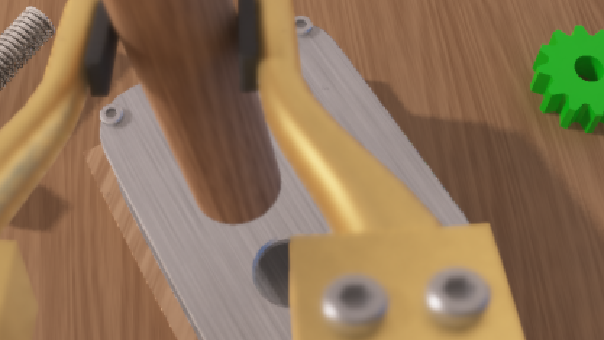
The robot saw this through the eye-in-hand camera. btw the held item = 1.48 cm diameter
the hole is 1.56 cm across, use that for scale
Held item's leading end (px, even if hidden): (239, 190)
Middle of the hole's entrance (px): (292, 270)
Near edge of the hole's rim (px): (294, 305)
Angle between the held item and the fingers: 73 deg
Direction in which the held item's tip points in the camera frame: [0.14, 0.62, 0.77]
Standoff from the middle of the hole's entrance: 41.8 mm
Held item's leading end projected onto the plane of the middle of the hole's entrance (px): (250, 273)

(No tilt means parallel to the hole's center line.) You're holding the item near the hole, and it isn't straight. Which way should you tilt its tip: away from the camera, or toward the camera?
away

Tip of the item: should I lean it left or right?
Left.

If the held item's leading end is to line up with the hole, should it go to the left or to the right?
Right

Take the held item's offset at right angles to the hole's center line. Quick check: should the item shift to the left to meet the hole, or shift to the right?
It should shift to the right.
